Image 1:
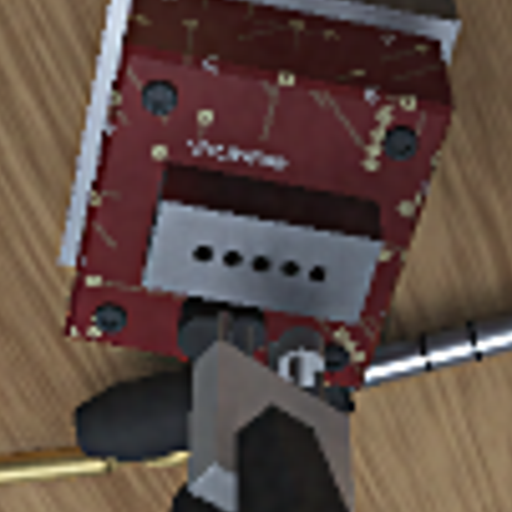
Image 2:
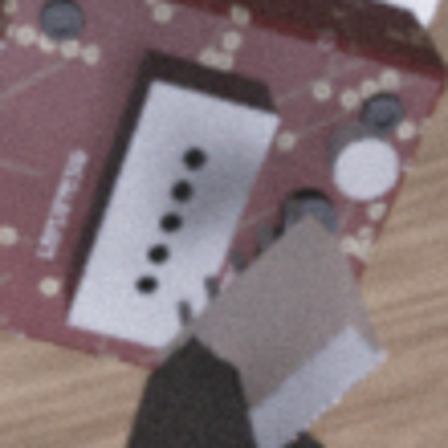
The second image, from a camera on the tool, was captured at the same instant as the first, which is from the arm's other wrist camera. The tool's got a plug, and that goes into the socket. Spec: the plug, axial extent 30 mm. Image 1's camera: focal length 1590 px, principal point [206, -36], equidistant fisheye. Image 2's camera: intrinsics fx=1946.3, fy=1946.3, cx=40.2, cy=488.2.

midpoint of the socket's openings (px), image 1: [261, 264]
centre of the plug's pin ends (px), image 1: [272, 345]
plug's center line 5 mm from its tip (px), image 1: [272, 371]
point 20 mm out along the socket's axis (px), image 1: [261, 368]
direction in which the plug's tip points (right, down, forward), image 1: [0.03, -0.40, 0.92]
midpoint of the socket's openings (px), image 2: [170, 223]
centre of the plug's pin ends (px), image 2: [237, 255]
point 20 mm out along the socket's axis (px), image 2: [191, 320]
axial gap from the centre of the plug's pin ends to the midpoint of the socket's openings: 9.0 mm
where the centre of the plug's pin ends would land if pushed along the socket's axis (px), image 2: [225, 215]
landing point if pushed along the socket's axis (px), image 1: [271, 300]
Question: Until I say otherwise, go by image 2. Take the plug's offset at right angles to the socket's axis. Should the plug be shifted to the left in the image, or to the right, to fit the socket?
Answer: It should be shifted to the left.
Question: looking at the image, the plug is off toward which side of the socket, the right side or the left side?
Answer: the right side
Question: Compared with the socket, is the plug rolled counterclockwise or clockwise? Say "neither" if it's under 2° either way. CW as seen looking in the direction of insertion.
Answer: clockwise
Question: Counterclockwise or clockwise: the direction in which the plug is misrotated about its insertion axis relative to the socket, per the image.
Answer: clockwise
